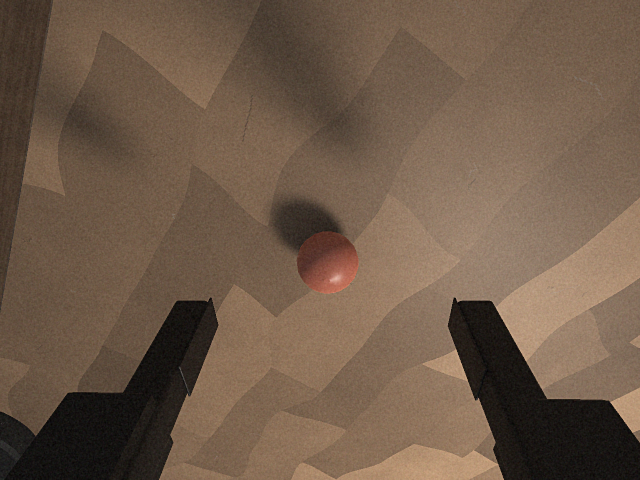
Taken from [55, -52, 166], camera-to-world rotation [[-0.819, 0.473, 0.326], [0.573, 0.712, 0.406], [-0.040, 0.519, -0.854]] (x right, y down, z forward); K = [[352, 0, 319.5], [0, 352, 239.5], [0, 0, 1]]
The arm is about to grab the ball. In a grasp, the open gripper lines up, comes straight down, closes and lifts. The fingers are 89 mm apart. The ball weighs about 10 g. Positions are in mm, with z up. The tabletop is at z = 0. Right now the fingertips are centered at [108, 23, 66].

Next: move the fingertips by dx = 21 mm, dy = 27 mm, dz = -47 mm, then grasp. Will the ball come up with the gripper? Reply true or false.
false

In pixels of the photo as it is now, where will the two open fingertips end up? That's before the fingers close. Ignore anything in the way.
[246, 298] and [410, 298]

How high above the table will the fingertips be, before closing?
19 mm

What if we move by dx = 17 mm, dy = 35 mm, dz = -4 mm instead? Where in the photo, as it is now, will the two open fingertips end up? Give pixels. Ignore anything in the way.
[245, 368] and [445, 370]

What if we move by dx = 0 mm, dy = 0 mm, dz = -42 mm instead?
[240, 252] and [426, 250]
